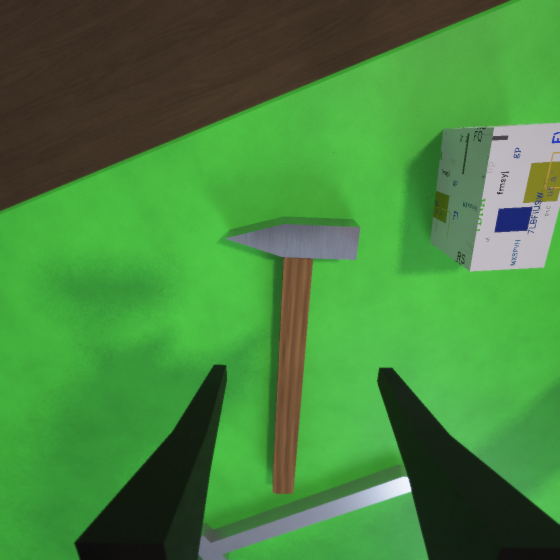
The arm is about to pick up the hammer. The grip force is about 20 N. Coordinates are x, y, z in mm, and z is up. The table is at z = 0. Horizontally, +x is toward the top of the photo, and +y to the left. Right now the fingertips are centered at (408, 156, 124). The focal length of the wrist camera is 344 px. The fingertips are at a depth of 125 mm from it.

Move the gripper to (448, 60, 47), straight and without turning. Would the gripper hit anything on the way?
Yes

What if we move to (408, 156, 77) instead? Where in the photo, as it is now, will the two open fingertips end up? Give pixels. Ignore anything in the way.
(240, 311) and (353, 313)

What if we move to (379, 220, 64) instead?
(129, 346) and (228, 348)
